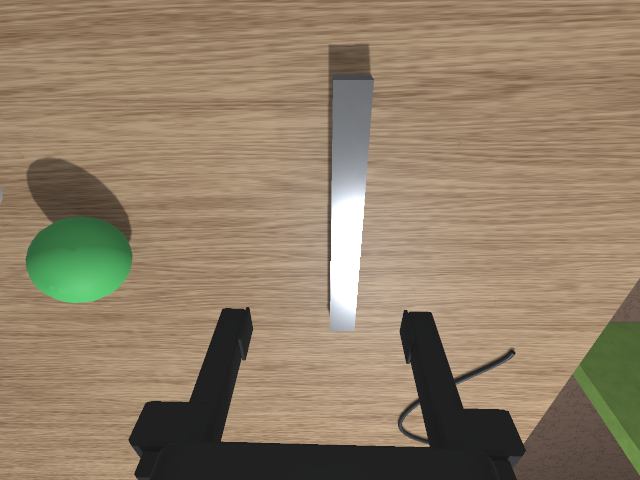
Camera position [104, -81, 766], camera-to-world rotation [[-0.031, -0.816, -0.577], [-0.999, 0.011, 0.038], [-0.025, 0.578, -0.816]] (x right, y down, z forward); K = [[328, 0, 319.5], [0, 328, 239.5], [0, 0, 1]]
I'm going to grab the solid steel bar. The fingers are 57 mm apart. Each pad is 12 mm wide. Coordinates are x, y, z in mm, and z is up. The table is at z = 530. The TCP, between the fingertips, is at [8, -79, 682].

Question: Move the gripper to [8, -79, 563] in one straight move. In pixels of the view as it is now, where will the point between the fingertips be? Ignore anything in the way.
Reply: [327, 182]

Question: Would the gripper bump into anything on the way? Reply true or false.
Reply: false

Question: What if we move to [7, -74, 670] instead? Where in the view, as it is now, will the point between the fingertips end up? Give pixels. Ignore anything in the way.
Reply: [314, 298]

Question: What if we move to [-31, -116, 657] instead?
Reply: [401, 332]

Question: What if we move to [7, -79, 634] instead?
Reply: [327, 246]

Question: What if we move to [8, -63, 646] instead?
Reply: [292, 260]

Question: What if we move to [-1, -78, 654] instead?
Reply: [324, 285]

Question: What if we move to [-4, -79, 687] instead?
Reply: [326, 349]

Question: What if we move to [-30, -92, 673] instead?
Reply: [355, 360]

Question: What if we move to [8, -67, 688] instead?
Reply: [293, 331]
